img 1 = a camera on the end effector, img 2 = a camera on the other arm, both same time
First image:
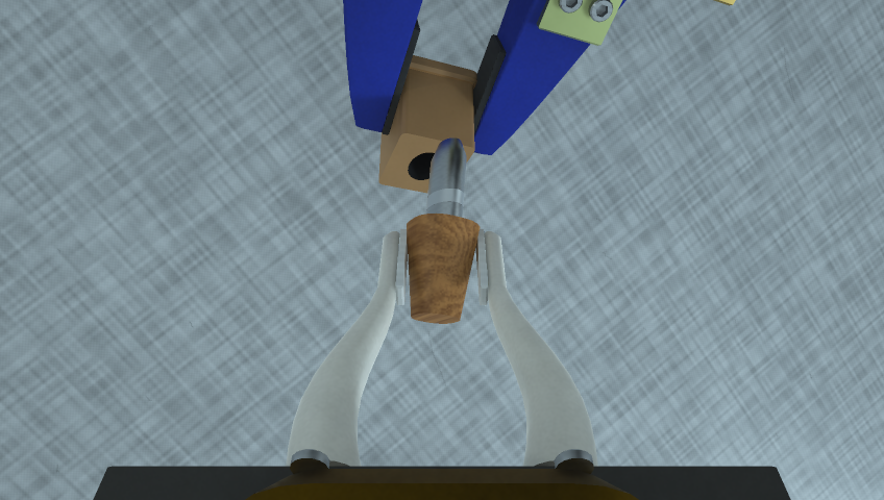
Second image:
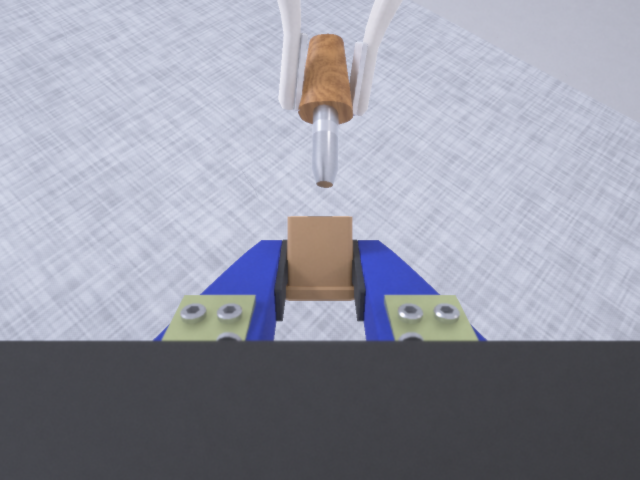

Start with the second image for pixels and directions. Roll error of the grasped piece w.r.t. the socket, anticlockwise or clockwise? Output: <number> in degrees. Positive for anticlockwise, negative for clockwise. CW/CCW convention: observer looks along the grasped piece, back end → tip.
-8
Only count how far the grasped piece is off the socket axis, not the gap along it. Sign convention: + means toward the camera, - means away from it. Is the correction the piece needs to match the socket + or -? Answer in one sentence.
The correction is -.
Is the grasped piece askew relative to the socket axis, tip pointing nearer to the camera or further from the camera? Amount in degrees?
nearer, 11°
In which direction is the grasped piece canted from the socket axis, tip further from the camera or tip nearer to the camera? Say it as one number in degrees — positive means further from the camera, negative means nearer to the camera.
-11
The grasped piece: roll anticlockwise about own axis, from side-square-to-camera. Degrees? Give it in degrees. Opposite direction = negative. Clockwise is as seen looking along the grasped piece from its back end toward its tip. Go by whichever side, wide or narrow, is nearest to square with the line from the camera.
-8
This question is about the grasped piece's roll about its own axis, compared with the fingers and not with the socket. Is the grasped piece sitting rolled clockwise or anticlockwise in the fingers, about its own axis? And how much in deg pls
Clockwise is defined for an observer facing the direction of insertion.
clockwise, 27°
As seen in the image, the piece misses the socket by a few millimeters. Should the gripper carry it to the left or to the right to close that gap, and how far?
To the left, 1.4 mm
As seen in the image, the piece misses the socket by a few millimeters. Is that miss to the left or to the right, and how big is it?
To the right, 1.4 mm
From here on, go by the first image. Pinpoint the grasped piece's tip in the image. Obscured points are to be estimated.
(449, 144)
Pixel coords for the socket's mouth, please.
(424, 166)
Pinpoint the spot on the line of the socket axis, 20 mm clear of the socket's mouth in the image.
(423, 232)
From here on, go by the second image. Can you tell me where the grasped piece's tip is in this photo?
(324, 184)
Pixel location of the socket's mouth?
(319, 216)
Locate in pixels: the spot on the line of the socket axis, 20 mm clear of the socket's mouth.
(319, 154)
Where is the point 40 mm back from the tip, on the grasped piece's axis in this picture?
(326, 46)
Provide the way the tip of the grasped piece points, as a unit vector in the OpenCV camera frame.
[-0.02, 0.99, -0.12]
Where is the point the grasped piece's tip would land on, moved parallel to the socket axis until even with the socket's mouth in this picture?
(324, 217)
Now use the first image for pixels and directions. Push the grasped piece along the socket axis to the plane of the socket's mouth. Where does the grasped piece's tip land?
(449, 114)
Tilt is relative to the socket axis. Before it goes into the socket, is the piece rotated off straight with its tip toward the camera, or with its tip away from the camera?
It's rotated with its tip toward the camera.
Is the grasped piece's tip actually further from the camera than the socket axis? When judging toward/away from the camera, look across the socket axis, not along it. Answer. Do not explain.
no
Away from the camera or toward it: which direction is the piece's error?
Toward the camera.
